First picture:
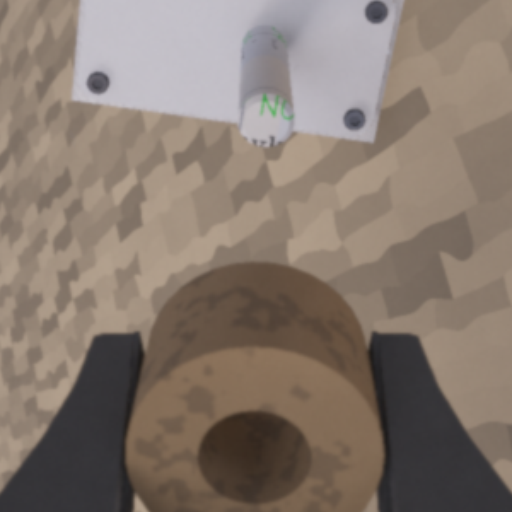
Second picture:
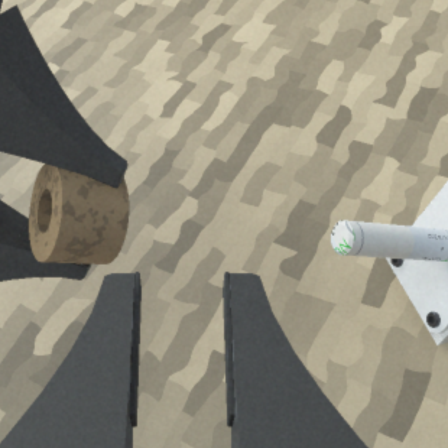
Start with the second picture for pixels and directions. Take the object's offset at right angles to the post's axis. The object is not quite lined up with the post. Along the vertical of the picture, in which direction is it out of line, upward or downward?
Upward

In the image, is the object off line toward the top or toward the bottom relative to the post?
Toward the top

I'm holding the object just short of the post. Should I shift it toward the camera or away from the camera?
I should shift it away from the camera.

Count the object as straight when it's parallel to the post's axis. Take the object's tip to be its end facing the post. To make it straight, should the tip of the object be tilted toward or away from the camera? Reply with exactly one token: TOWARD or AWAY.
TOWARD

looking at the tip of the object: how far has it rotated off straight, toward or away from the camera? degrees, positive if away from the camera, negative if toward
+2°
